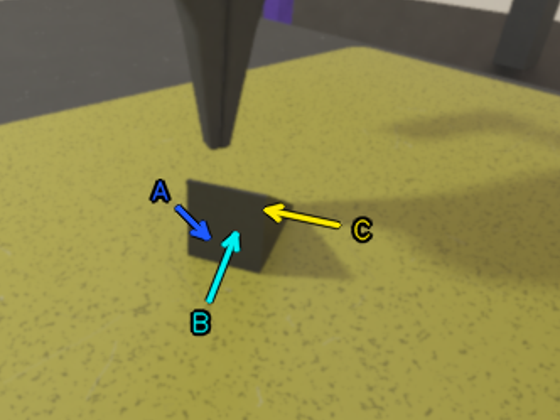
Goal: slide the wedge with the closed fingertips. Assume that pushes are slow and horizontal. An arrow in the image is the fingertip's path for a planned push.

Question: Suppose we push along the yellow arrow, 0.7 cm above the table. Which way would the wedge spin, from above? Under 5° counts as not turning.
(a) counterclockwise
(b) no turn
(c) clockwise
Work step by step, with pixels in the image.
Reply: The push goes from (338, 225) to (266, 210).
In the image, it goes mostly left.
The center of mass is at (239, 216). Projected to the push's height, it's at (238, 226).
The push's line passes above the center of mass.
Pushing left, above the center of mass, turns it counterclockwise.
Answer: a
